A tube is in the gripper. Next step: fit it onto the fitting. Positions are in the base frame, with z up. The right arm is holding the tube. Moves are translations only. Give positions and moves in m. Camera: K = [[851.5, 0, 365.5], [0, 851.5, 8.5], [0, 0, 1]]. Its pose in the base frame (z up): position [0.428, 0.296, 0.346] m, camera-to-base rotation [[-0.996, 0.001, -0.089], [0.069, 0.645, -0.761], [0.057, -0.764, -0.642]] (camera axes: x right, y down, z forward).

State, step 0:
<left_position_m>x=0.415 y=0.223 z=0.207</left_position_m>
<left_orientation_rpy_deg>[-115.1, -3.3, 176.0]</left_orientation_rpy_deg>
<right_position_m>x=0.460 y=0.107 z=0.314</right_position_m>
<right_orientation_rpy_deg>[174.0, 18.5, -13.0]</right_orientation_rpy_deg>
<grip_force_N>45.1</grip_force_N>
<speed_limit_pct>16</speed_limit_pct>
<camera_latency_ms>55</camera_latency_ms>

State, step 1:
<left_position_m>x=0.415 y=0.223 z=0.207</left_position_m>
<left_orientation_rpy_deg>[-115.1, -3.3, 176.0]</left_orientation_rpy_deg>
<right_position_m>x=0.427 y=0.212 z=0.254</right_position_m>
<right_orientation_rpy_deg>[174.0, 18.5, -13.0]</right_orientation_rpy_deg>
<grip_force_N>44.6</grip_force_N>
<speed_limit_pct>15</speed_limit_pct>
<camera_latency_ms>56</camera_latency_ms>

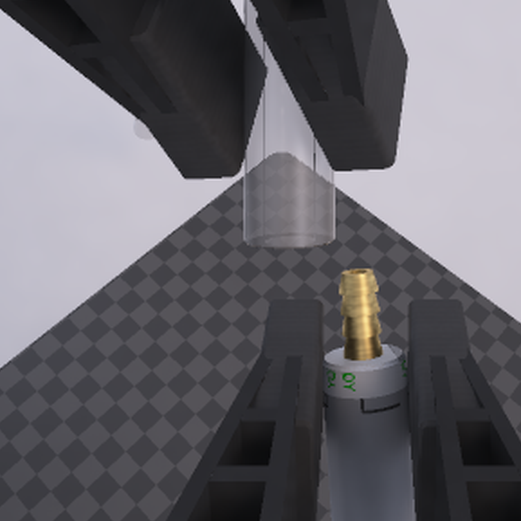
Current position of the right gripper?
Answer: x=0.427 y=0.212 z=0.254
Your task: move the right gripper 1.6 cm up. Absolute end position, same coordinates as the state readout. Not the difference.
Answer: x=0.427 y=0.212 z=0.270
